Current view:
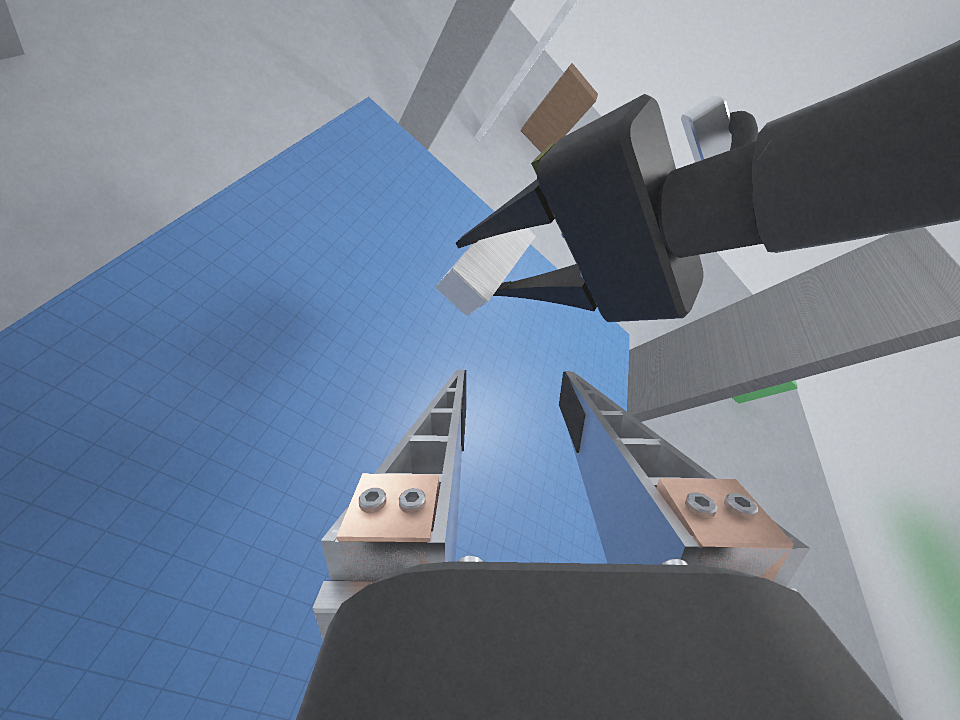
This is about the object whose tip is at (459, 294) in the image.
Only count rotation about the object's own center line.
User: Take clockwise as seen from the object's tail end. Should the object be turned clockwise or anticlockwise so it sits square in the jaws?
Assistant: Anticlockwise
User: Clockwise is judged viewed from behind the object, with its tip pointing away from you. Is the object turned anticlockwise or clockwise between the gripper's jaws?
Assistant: Clockwise
